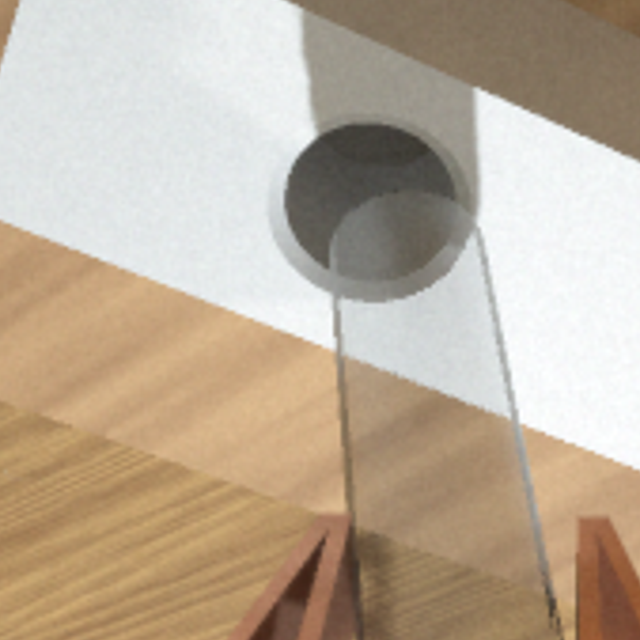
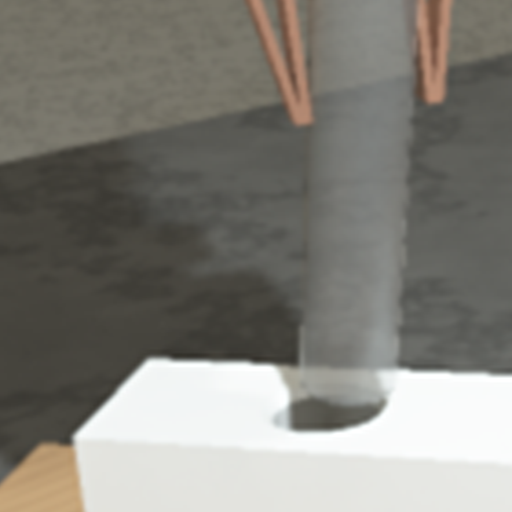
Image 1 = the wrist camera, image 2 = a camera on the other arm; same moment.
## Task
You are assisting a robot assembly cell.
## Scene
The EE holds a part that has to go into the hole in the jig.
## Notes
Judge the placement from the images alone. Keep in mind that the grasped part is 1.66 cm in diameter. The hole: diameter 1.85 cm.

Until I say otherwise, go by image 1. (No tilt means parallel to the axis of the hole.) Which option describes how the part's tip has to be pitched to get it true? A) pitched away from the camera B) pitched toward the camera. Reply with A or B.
A
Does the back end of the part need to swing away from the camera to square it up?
No
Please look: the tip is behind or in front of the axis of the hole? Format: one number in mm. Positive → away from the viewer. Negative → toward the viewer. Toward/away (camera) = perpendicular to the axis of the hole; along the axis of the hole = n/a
2.1
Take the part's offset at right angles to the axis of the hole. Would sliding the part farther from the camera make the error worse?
Yes
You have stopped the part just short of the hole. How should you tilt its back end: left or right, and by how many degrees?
Left, 6°
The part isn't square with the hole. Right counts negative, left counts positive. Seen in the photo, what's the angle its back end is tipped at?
-6°
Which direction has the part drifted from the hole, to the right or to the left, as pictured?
It has drifted to the right.
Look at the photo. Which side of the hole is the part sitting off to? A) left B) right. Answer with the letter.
B
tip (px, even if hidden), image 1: [407, 252]
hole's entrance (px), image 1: [370, 211]
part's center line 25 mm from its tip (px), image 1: [427, 401]
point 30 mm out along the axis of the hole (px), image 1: [358, 352]
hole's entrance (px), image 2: [324, 407]
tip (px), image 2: [347, 385]
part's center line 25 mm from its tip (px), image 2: [353, 251]
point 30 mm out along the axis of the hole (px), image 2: [310, 241]
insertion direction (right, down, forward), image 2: [0.05, 0.90, 0.44]
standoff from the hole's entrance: 4.7 mm
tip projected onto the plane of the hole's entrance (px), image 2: [349, 410]
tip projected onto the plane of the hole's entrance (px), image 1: [408, 232]
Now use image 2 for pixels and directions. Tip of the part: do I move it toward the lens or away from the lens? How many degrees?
Toward the lens, 7°
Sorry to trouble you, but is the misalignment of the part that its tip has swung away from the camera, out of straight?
Yes
